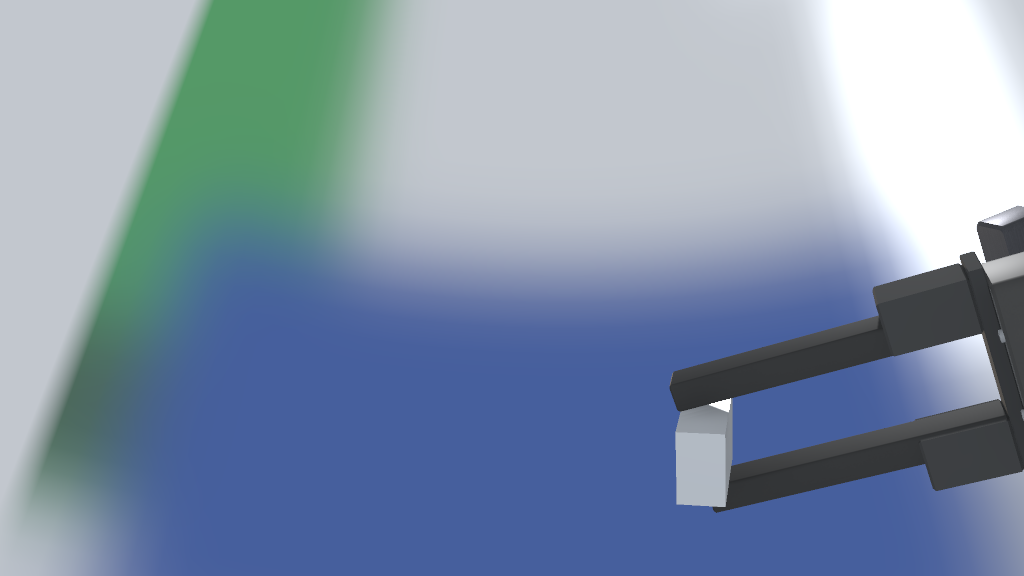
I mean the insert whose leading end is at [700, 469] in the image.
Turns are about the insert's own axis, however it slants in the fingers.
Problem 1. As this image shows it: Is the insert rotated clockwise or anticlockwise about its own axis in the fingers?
Clockwise
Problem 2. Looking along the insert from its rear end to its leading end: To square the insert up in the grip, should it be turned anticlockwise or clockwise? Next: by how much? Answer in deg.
18° clockwise
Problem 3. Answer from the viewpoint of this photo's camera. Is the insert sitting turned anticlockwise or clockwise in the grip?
Clockwise
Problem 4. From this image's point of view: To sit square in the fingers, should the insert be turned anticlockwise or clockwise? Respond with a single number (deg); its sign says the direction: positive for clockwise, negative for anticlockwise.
-18
